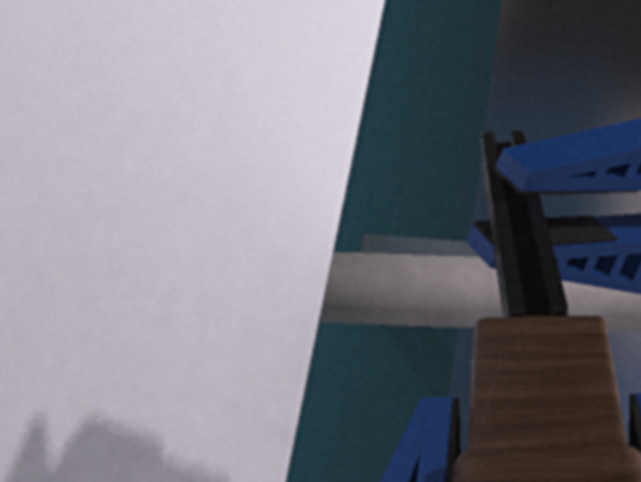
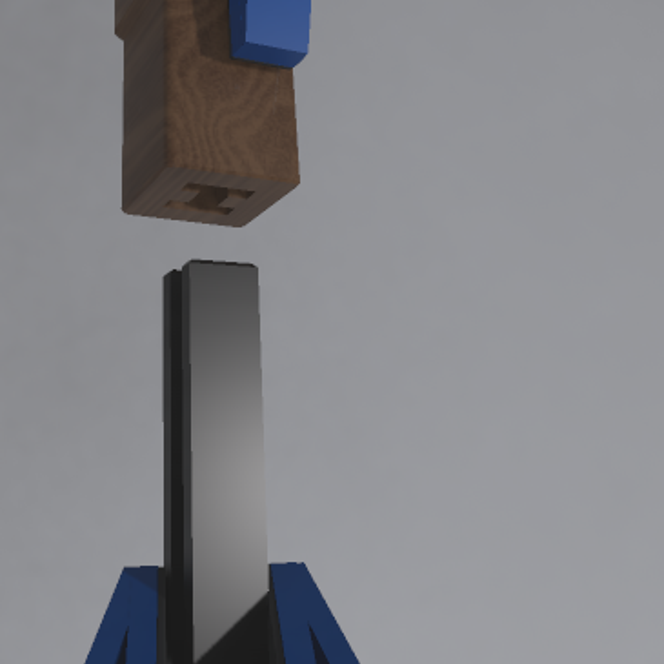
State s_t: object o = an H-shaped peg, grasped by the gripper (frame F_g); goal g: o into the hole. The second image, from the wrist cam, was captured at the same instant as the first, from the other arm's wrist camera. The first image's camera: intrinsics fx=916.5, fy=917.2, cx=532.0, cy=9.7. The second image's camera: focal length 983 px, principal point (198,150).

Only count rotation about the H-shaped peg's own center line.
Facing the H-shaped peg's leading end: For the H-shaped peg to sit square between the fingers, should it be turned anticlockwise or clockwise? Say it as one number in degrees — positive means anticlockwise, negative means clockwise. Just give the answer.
-21.3
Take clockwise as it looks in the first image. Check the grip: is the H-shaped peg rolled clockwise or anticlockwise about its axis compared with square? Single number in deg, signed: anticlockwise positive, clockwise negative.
21.3
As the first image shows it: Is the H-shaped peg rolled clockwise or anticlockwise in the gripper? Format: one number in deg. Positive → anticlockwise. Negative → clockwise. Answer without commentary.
21.3
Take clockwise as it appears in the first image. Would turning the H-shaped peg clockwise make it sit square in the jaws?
yes
